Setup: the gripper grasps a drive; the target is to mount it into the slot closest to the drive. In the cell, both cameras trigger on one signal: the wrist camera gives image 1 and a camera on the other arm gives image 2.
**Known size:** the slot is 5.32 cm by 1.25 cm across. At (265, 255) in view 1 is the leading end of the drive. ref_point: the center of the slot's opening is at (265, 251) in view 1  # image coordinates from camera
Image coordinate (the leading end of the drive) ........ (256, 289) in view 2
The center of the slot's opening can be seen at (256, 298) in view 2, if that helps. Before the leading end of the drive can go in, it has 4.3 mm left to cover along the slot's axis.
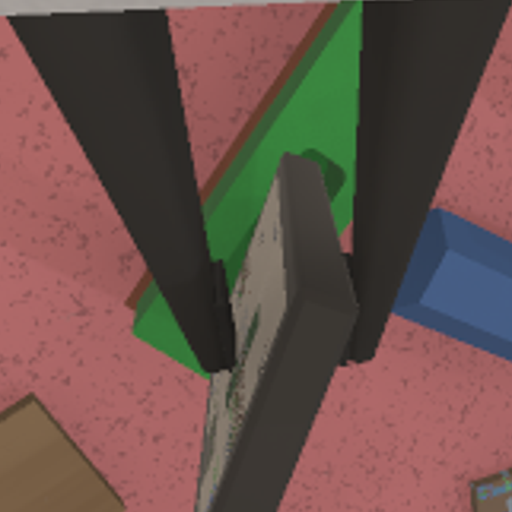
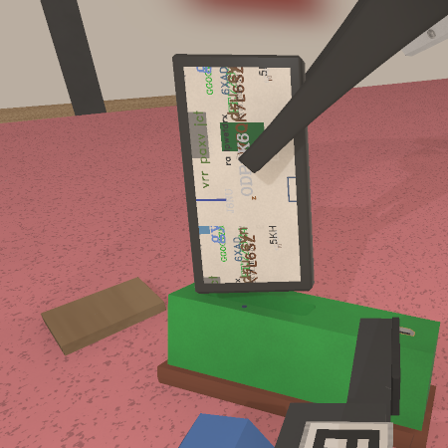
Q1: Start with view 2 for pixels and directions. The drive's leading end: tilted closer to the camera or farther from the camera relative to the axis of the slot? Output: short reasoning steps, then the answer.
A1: If it were straight, the drive would be seen about 67° from end-on
It's seen about 71° from end-on
Its back end leans 71 - 67 = 4° farther from the camera, so its leading end points closer to the camera
Final answer: closer
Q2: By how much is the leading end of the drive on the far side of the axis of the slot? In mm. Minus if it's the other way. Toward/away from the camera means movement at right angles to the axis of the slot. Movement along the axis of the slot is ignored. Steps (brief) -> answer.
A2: Leading end at (256, 289), slot at (256, 298)
Gap along the axis ≈ 4.3 mm
Pushed straight in, it lands at (256, 298)
Its miss has a component of 0.2 px farther from the camera
Scale that way ≈ 0.94 px/mm
Offset = 0.2 / 0.94 = 0.2 mm
Final answer: 0.2
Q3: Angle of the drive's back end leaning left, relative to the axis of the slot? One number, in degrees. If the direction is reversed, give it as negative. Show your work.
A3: Leading end at (256, 289)
50 mm back along its center line: (248, 176)
If it were straight, that would be at (262, 177)
The difference has a component of 14.3 px left
At about 2.55 px/mm, that's 14.3 / 2.55 = 5.6 mm
Its back end leans asin(5.6 / 50) = 6° that way, so its leading end points right
Final answer: 6
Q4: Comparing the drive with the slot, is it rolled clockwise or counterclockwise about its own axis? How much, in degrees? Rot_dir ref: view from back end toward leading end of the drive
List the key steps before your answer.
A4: Across its leading end, its midline runs from (202, 291) to (310, 288)
Matched to the slot, that would run from (210, 286) to (306, 293)
So it's rolled about 15° counterclockwise
Final answer: 15 degrees counterclockwise
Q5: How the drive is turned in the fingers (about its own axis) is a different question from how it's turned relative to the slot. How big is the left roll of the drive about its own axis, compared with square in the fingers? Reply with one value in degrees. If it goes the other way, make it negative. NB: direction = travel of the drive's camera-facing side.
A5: 23
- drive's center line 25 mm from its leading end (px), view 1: (266, 289)
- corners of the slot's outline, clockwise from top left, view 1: (307, 143), (351, 174), (224, 355), (180, 328)
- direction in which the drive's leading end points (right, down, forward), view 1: [-0.08, -0.36, 0.93]
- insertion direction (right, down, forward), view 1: [-0.16, -0.26, 0.95]
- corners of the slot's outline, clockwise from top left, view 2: (194, 292), (213, 283), (318, 305), (305, 317)
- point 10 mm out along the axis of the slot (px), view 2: (257, 277)
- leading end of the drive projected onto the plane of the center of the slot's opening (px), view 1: (264, 252)
